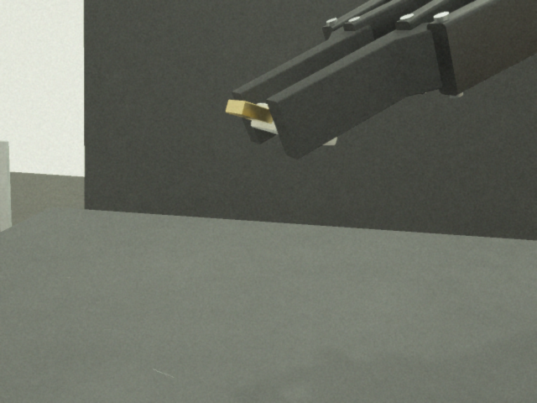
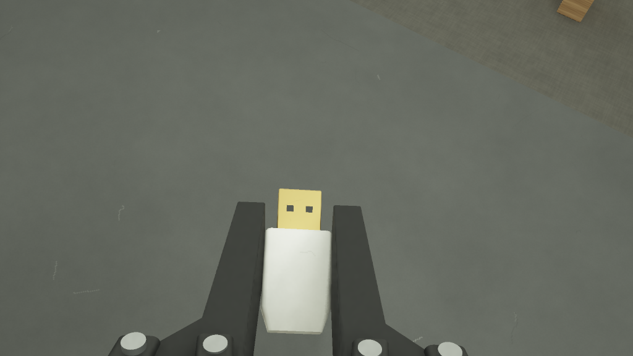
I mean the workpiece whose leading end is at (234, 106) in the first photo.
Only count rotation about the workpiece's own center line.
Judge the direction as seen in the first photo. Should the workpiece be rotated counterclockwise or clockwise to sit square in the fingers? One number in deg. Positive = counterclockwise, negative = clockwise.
-4
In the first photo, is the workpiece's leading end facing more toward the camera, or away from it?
Toward
